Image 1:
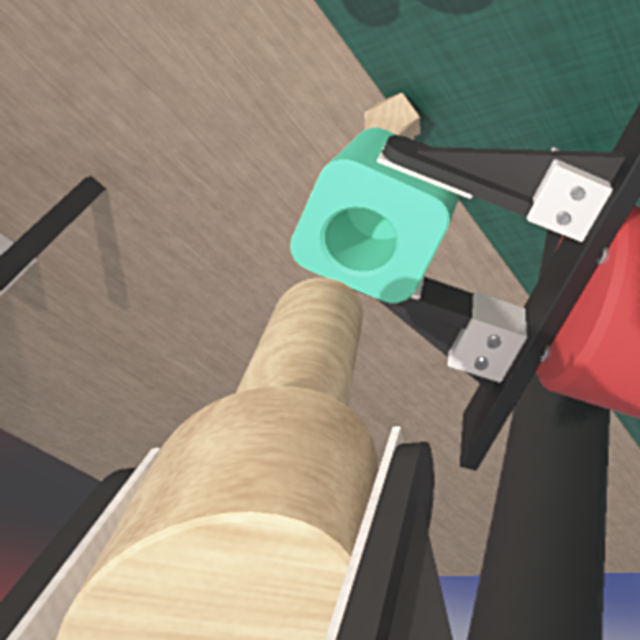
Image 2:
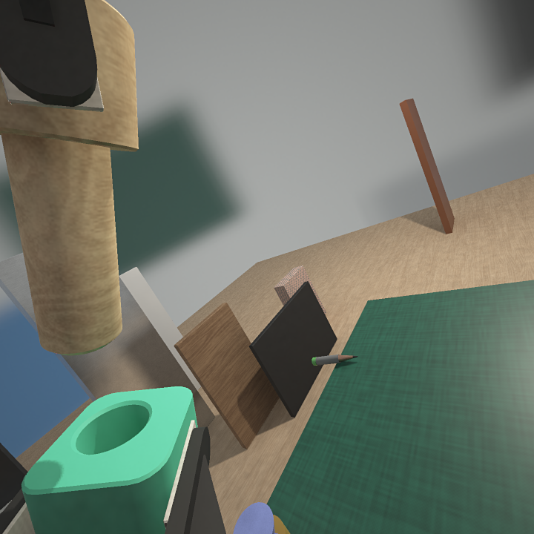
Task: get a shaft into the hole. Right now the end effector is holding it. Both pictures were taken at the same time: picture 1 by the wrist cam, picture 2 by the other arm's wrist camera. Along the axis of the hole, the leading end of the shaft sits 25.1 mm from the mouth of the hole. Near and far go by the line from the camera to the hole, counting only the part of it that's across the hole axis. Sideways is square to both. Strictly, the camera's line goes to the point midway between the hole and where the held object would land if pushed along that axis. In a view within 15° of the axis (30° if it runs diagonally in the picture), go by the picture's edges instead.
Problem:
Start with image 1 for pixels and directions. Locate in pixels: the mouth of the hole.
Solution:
(359, 242)
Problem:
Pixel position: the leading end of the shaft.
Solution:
(320, 312)
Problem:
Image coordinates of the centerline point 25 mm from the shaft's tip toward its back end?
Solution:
(297, 387)
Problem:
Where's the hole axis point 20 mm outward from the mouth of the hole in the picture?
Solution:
(328, 288)
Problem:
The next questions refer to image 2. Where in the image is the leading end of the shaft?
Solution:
(84, 339)
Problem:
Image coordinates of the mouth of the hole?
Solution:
(113, 423)
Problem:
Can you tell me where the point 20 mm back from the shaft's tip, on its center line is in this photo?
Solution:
(75, 263)
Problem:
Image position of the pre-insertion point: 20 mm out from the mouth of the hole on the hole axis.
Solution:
(98, 355)
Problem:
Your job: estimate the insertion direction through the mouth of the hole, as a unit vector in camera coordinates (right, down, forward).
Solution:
[0.10, 0.98, 0.17]
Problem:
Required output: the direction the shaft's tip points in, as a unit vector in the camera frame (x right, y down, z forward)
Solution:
[-0.11, 0.94, 0.32]
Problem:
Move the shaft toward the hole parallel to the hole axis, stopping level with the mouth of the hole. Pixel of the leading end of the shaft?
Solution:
(105, 427)
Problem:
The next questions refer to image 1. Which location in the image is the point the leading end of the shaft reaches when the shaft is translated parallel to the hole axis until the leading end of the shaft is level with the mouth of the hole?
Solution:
(360, 249)
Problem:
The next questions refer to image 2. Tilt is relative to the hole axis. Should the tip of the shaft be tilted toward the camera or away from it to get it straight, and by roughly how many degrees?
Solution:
Toward the camera, 14°
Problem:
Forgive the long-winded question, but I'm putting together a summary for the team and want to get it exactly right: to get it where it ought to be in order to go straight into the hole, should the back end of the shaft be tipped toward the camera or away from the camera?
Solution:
Away
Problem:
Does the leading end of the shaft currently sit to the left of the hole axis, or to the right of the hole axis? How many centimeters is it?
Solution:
0.21 cm left
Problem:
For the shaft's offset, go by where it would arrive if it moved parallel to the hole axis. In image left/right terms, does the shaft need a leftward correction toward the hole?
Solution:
No
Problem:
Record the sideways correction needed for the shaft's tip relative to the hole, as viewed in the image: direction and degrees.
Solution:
Right, 4°
